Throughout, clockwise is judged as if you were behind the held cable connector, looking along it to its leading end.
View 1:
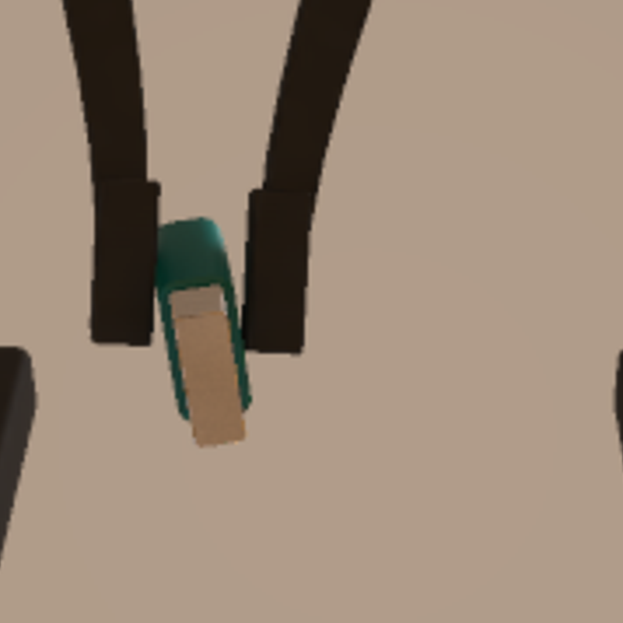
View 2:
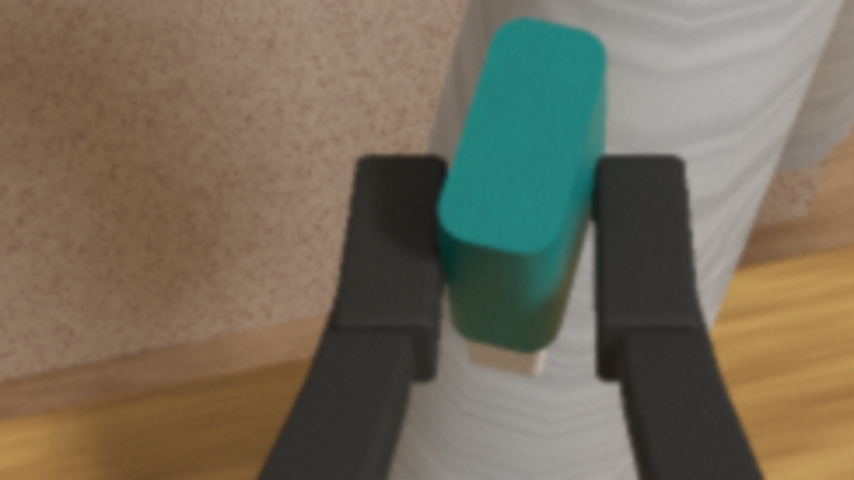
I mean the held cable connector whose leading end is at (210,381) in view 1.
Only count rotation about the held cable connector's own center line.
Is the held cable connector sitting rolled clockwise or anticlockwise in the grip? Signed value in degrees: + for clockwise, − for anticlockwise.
14
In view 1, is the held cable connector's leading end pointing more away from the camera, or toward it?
toward
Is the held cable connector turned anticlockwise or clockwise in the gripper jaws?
clockwise
